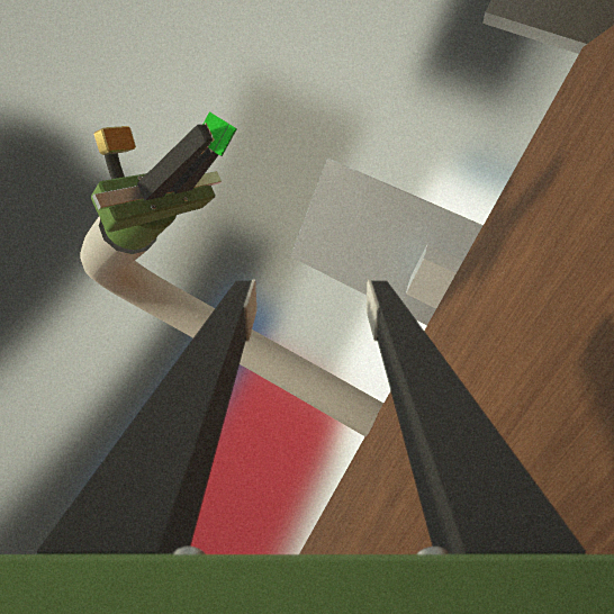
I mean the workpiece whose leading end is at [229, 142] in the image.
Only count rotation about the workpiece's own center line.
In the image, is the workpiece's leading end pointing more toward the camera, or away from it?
Toward
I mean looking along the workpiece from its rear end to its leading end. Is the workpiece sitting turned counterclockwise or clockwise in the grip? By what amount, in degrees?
Counterclockwise, 28°
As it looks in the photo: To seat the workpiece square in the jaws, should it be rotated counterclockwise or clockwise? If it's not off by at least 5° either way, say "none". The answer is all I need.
Counterclockwise
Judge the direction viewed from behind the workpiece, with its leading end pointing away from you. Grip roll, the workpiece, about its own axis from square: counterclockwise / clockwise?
Counterclockwise
